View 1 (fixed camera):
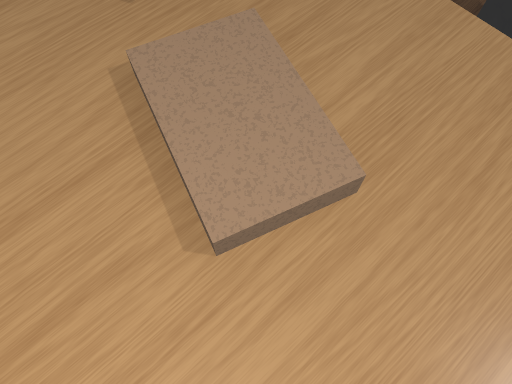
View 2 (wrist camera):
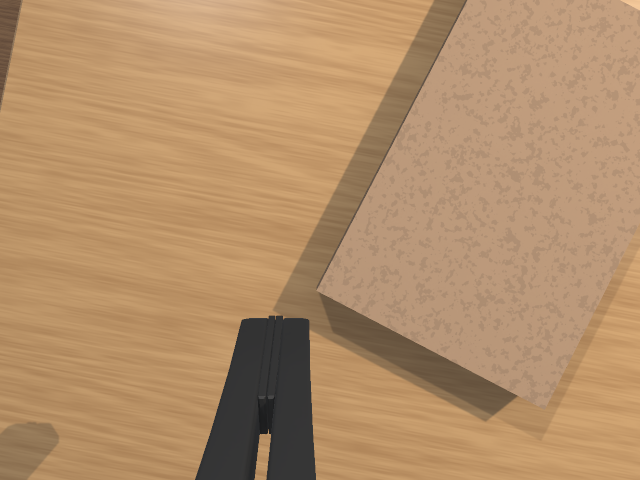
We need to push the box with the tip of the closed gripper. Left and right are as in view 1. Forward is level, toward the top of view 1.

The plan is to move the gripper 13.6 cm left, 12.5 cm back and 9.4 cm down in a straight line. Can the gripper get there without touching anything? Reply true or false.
true
